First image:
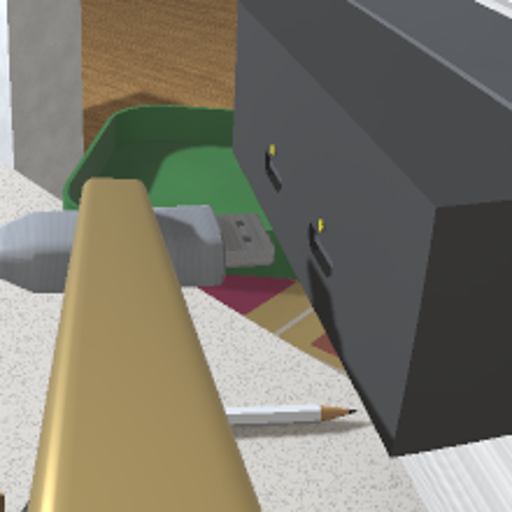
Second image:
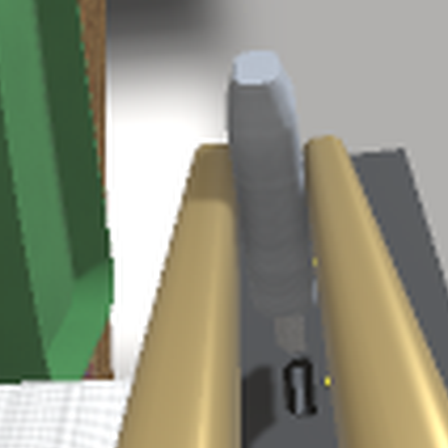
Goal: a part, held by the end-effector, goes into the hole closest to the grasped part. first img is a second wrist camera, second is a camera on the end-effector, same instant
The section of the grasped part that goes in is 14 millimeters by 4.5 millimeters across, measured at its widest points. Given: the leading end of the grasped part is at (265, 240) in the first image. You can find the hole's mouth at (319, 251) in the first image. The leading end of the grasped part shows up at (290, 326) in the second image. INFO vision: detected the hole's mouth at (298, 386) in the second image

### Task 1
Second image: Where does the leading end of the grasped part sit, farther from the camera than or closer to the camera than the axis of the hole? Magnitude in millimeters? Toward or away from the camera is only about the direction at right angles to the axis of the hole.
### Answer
5.9 mm farther
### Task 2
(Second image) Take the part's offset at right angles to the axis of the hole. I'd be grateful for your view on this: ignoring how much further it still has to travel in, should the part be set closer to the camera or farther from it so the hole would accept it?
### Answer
closer
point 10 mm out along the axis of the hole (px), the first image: (264, 256)
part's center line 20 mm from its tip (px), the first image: (155, 247)
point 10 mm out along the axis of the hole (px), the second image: (292, 341)
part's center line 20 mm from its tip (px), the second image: (276, 227)
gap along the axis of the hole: 8.4 mm
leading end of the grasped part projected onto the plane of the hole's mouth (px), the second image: (295, 363)
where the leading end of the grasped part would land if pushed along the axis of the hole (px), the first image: (310, 237)
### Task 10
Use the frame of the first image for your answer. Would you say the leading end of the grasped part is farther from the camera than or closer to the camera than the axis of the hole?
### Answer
farther
